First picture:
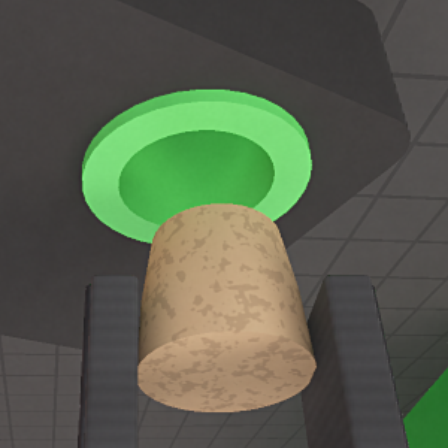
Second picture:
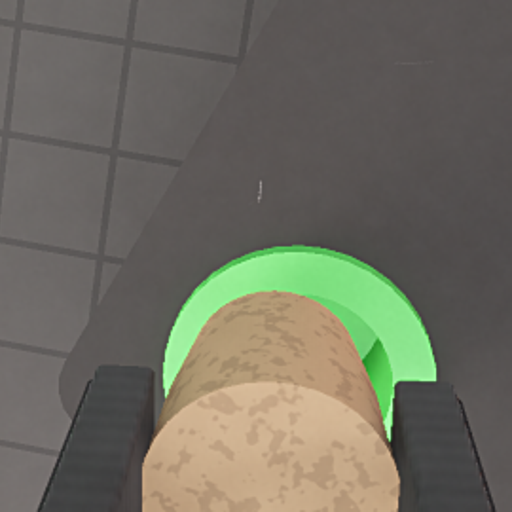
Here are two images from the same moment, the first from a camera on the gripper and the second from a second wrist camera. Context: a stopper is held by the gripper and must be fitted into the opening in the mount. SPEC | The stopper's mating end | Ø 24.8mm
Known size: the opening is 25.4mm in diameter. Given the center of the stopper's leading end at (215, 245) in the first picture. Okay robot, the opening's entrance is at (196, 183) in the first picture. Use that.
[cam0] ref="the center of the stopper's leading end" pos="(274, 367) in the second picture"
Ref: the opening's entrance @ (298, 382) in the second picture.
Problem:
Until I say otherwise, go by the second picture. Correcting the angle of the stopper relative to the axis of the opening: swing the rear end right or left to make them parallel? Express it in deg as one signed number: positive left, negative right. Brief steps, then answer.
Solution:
Leading end at (274, 367)
20 mm back along its center line: (270, 473)
If it were straight, that would be at (262, 460)
The difference has a component of 9.1 px right
At about 9.65 px/mm, that's 9.1 / 9.65 = 0.9 mm
Its rear end leans asin(0.9 / 20) = 3° that way, so its leading end points left
So: 3
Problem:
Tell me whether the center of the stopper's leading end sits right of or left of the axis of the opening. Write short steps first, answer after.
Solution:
Leading end at (274, 367), opening at (298, 382)
Gap along the axis ≈ 8.1 mm
Pushed straight in, it lands at (278, 338)
Its miss has a component of 24.5 px left
Scale that way ≈ 7.43 px/mm
Offset = 24.5 / 7.43 = 3.3 mm
So: left
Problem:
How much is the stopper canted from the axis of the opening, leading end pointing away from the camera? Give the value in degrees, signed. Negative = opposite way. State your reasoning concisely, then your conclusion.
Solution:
Leading end at (274, 367)
20 mm back along its center line: (270, 473)
If it were straight, that would be at (262, 460)
The difference has a component of 12.1 px away from the camera
At about 8.86 px/mm, that's 12.1 / 8.86 = 1.4 mm
Its rear end leans asin(1.4 / 20) = 4° that way, so its leading end points toward the camera
So: -4
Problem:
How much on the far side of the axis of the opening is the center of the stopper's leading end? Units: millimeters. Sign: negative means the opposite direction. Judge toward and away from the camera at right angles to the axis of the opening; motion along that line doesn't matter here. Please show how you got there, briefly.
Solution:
The second picture: leading end at (274, 367), opening at (298, 382)
The first picture: leading end at (215, 245), opening at (196, 183)
Let g be the gap along the axis, d the offset away from the second picture's camera, and s the offset to the right in the second picture
s ≈ -3.3 mm
In the second picture it looks -1.5 mm out along the axis: 0.47 g + 0.88 d + 0.02 s = -1.5
In the first picture it looks 10.3 mm out along the axis: 0.79 g - 0.6 d - 0.11 s = 10.3
Solving: g = 8.1 mm, d = -5.9 mm
So: -5.9
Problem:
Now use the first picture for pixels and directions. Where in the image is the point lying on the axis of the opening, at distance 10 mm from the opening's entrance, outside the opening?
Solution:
(201, 235)
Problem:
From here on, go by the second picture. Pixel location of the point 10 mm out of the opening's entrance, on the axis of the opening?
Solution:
(295, 423)
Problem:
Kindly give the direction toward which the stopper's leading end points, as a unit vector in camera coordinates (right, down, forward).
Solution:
[0.04, -0.21, 0.98]
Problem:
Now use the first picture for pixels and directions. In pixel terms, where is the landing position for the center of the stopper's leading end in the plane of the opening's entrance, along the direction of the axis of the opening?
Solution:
(211, 205)
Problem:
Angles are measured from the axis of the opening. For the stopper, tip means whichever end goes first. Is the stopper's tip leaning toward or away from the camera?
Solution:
It's leaning away from the camera.
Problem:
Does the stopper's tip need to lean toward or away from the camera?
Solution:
It needs to lean toward the camera.
